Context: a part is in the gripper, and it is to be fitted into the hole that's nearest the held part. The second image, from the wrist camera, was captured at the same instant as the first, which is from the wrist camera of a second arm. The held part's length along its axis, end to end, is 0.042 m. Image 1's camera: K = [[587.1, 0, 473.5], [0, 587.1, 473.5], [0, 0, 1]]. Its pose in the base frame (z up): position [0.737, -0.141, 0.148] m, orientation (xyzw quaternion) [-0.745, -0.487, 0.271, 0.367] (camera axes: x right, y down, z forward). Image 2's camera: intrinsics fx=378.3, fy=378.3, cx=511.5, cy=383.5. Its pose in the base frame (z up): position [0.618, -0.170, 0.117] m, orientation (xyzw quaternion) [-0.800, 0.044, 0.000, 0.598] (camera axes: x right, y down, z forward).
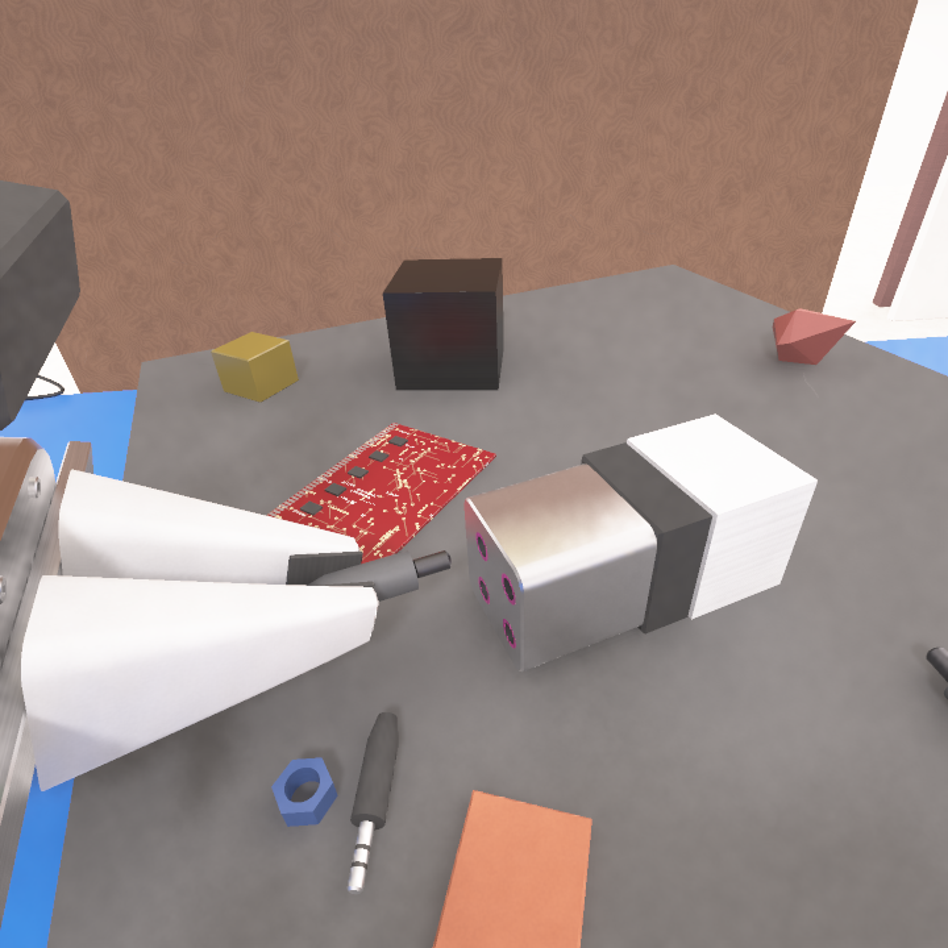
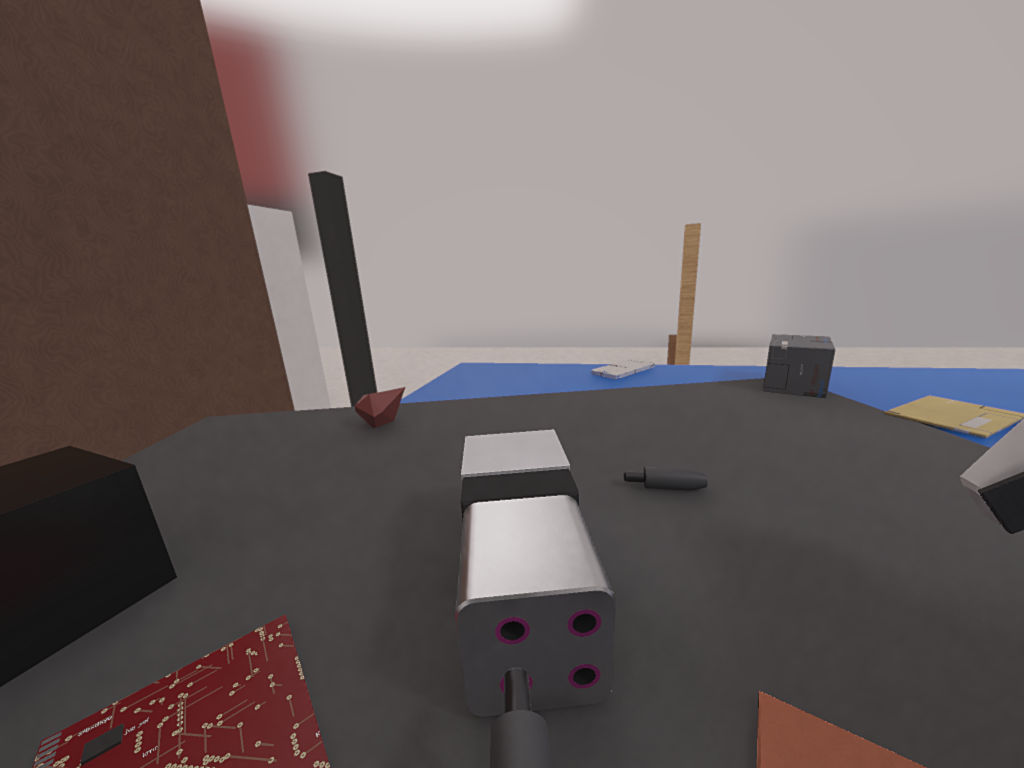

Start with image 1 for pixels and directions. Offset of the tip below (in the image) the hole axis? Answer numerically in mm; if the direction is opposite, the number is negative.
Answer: 0
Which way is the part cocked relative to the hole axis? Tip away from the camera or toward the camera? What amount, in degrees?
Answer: Toward, 1.3°
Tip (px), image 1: (449, 558)
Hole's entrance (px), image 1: (481, 546)
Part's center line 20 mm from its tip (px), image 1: (381, 579)
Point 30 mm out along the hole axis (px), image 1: (382, 578)
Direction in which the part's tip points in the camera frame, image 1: [0.93, -0.25, 0.26]
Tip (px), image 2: (515, 673)
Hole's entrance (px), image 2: (512, 630)
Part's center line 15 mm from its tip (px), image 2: (520, 755)
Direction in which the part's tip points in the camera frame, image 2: [-0.04, -0.29, 0.96]
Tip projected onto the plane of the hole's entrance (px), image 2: (512, 632)
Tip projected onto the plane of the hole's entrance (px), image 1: (481, 548)
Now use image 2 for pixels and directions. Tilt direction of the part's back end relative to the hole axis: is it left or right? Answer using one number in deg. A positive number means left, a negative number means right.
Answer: 1.5
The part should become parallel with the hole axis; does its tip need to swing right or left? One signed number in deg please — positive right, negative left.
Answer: -1.5
